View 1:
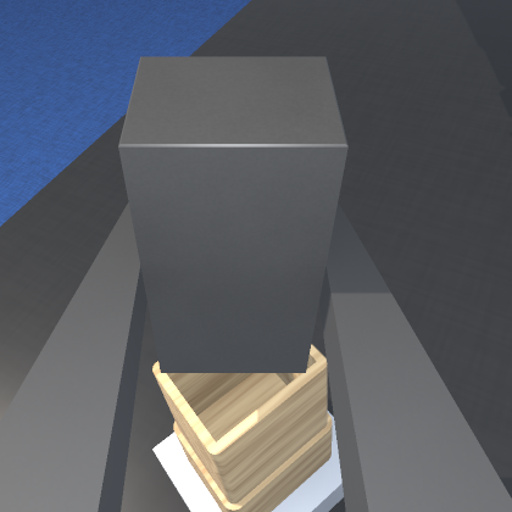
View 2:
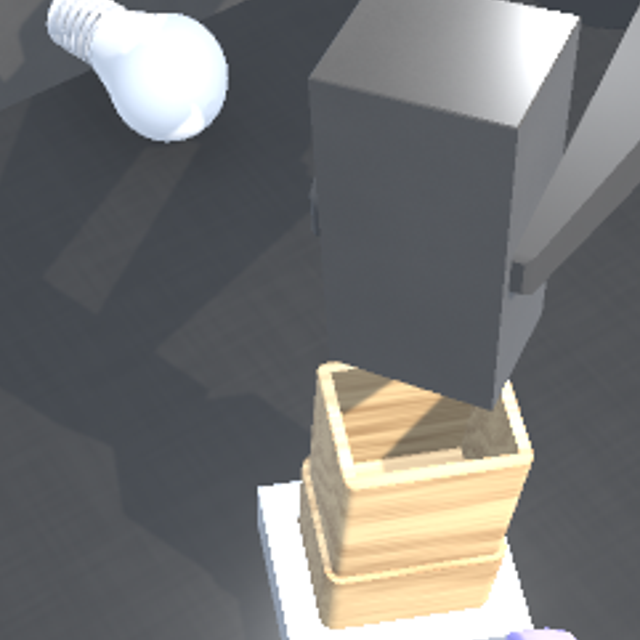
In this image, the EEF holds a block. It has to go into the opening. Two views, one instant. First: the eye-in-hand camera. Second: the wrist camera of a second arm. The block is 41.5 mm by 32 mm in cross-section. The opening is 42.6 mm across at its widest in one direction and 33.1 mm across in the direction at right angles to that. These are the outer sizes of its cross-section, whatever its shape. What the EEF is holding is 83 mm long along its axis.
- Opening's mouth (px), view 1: (238, 364)
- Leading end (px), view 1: (233, 325)
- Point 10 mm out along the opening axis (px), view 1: (235, 349)
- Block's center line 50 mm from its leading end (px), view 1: (233, 210)
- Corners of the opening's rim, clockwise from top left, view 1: (162, 367), (256, 300), (316, 361), (215, 442)
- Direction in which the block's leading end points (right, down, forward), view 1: [0.00, 0.72, 0.69]
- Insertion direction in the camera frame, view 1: [0.12, 0.71, 0.69]
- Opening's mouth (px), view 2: (423, 412)
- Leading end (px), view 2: (435, 336)
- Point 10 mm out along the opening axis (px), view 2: (428, 389)
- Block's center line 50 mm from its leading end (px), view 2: (440, 179)
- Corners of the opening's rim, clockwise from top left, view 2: (330, 372), (487, 349), (520, 453), (356, 477)
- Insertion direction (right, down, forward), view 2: [0.01, 0.45, 0.89]
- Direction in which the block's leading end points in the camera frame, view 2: [0.12, 0.49, 0.86]
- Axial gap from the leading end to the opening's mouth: 28.0 mm
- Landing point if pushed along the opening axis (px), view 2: (421, 403)
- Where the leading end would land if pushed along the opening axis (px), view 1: (243, 369)

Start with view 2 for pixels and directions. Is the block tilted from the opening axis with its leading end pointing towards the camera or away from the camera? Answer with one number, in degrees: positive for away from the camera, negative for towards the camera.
-1

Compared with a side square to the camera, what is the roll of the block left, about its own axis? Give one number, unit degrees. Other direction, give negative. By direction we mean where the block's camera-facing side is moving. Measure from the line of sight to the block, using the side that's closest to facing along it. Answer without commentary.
22

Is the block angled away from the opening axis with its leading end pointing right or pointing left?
Right

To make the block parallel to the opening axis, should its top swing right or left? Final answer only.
Right

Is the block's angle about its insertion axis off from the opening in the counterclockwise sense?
No.

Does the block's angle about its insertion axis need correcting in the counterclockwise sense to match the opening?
Yes.

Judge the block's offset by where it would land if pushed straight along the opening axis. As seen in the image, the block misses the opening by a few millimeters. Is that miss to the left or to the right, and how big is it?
To the left, 1.1 mm

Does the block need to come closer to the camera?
Yes.

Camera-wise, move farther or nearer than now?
Nearer

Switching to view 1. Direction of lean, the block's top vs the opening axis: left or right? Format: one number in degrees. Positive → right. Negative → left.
7

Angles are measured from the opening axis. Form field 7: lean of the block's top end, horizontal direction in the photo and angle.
Right, 7°
